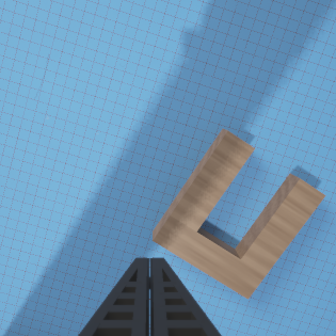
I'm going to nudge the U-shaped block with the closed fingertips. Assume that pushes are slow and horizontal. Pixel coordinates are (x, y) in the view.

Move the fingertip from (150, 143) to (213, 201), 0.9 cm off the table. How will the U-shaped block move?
It slides along with almost no turn.
